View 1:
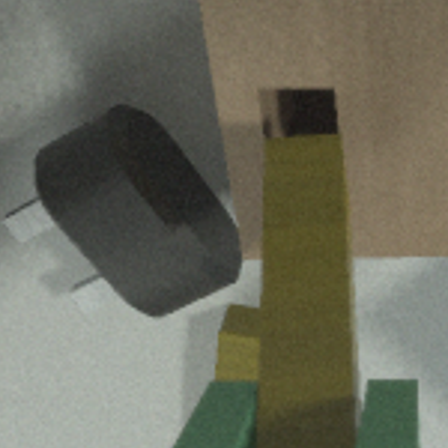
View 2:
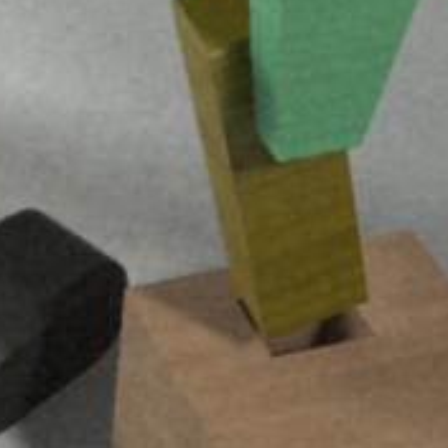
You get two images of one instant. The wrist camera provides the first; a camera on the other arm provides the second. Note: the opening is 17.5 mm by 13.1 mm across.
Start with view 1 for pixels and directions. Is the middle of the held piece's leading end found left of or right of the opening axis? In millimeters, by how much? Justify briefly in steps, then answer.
Tip at [309, 172], opening at [301, 136]
Gap along the axis ≈ 8.0 mm
Pushed straight in, it lands at [315, 151]
Its miss has a component of 17.3 px right
Scale that way ≈ 5.87 px/mm
Offset = 17.3 / 5.87 = 2.9 mm
Answer: 2.9 mm right
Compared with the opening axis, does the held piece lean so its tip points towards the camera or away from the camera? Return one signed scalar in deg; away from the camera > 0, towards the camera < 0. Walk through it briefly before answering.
Tip at [309, 172]
50 mm back along its center line: [313, 424]
If it were straight, that would be at [259, 353]
The difference has a component of 65.1 px away from the camera
At about 5.83 px/mm, that's 65.1 / 5.83 = 11.2 mm
Its back end leans asin(11.2 / 50) = 13° that way, so its tip points towards the camera
Answer: -13
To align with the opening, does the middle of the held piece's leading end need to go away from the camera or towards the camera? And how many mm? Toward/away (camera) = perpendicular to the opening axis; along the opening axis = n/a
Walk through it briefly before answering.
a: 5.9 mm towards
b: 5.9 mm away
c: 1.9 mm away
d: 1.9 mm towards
View 1: tip at [309, 172], opening at [301, 136]
View 2: tip at [299, 293], opening at [304, 317]
Let g be the gap along the axis, d the offset away from view 1's camera, and s the offset to the right in view 1
s ≈ 2.9 mm
In view 1 it looks 5.2 mm out along the axis: 0.44 g + 0.9 d - 0.02 s = 5.2
In view 2 it looks 3.5 mm out along the axis: 0.72 g - 0.14 d - 0.68 s = 3.5
Solving: g = 8.0 mm, d = 1.9 mm
Answer: d
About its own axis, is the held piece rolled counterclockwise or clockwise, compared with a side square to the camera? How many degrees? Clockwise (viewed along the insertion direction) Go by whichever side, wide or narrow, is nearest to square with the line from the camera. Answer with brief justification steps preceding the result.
Across its tip, its midline runs from [275, 174] to [342, 170]
Square to the camera, that would run from [275, 172] to [342, 172]
So it's rolled about 6° counterclockwise
Answer: 6° counterclockwise
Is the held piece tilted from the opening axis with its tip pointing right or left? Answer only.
Left
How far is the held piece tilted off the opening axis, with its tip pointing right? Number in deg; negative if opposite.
-11
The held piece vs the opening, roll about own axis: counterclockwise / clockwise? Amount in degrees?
0°
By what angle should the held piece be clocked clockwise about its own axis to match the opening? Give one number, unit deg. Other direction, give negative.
0
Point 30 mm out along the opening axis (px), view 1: [274, 223]
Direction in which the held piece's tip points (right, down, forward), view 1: [-0.10, -0.78, 0.61]
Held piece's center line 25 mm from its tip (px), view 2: [282, 196]
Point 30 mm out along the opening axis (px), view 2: [326, 173]
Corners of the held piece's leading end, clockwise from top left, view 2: [237, 284], [329, 247], [363, 301], [269, 340]
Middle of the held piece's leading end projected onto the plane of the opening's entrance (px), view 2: [294, 330]
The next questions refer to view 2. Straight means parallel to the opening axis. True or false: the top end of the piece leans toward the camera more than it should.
True
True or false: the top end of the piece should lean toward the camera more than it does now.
False
